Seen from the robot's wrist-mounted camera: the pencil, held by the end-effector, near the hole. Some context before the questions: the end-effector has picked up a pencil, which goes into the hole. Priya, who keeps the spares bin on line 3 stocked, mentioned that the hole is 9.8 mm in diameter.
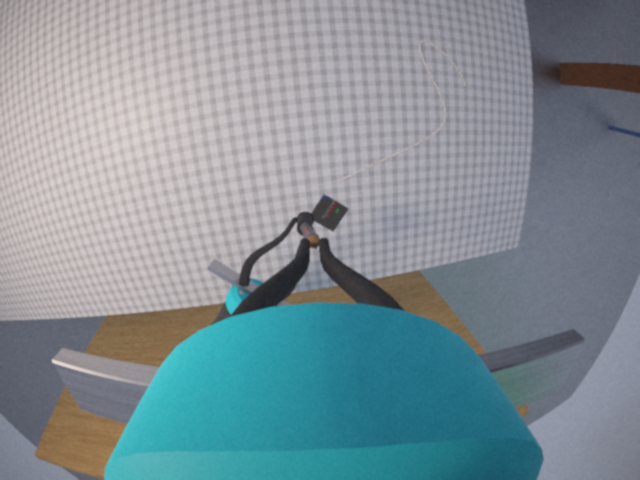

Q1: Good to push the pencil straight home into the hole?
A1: No. Tilt the pencil's rear end 4° to the left and 10° toward the bottom of the picture, pivoting on its leading end. Shift the pencil 0.001 m to the left and 0.003 m toward the bottom of the picture. Then guide it straight in.
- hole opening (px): (304, 228)
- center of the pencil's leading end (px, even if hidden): (304, 227)
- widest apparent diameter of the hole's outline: 11 px
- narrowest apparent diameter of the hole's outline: 10 px
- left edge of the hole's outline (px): (299, 228)
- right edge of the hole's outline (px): (309, 228)
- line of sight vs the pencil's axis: 5°
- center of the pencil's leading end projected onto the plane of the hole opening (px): (305, 224)
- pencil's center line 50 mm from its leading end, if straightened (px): (303, 245)
